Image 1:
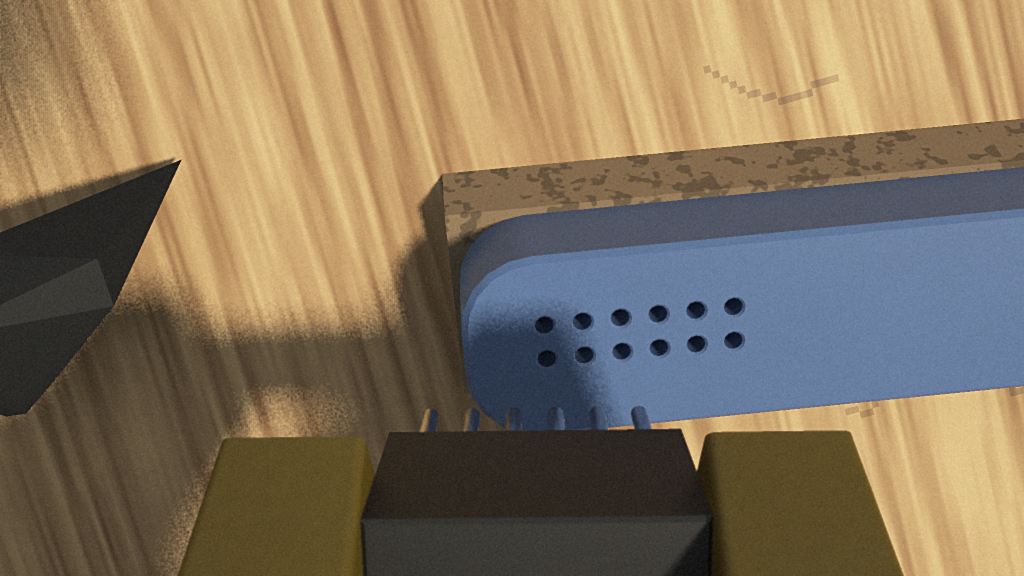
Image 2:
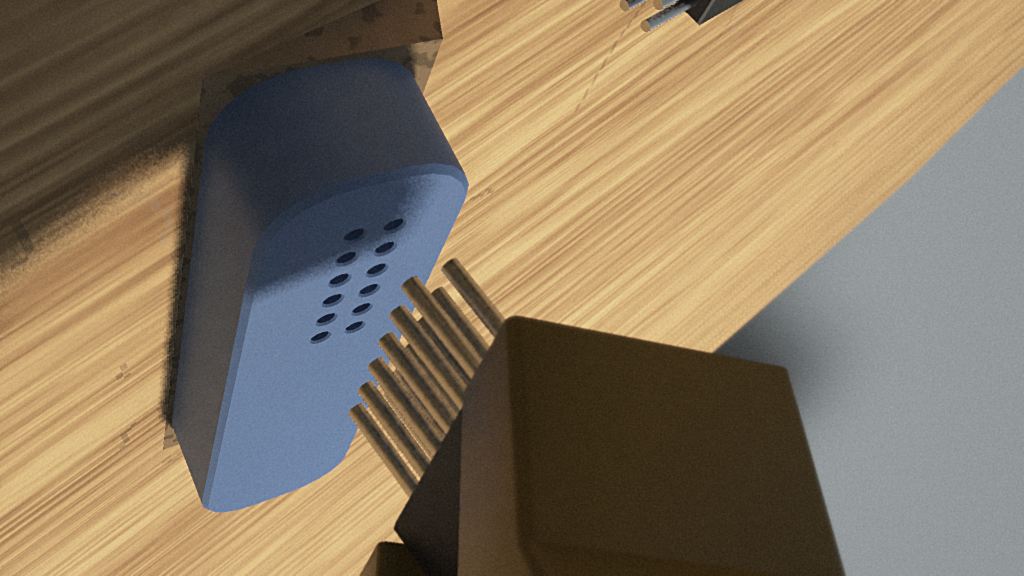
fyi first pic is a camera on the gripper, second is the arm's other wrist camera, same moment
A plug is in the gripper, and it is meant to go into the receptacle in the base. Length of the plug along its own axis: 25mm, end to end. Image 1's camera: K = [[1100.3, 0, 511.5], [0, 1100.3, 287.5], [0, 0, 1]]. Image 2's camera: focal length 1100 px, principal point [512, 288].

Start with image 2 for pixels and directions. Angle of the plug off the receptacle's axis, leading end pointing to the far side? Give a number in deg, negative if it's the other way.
-1
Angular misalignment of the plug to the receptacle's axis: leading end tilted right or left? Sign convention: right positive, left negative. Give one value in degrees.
-11
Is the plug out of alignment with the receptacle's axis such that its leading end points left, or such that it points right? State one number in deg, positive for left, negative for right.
+11
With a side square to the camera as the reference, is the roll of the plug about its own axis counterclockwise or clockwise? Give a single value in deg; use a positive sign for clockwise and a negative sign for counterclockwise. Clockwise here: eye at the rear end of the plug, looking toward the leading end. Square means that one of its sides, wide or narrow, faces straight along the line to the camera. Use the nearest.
+31
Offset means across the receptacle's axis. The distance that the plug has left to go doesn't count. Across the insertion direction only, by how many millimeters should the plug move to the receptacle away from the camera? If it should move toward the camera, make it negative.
+11.2 mm
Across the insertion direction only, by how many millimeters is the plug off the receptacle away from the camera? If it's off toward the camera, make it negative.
-11.2 mm
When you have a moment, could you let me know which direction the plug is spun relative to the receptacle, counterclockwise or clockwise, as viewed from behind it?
Clockwise
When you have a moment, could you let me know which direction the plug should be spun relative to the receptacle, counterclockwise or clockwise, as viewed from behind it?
Counterclockwise
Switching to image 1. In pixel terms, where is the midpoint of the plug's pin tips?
[535, 434]
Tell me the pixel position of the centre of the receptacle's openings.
[639, 333]
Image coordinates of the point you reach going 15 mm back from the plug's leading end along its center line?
[536, 511]
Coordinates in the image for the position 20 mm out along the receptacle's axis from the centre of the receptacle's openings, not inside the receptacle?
[683, 450]
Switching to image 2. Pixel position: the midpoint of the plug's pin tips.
[399, 341]
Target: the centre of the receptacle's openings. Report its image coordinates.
[354, 285]
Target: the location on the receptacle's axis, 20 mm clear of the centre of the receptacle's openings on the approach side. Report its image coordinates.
[451, 491]
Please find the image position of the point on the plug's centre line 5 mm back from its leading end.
[438, 393]
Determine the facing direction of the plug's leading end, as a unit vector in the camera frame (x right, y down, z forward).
[-0.60, -0.74, 0.30]
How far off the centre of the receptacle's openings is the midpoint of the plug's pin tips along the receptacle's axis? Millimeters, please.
10.6 mm
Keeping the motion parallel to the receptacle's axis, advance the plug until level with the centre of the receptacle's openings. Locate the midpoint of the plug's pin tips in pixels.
[344, 226]
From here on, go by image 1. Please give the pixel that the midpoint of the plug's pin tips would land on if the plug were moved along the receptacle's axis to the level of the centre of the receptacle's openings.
[526, 374]
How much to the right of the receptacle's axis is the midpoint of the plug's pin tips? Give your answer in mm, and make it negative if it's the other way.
-11.2
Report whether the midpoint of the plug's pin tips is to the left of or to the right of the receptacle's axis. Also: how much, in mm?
11.2 mm left
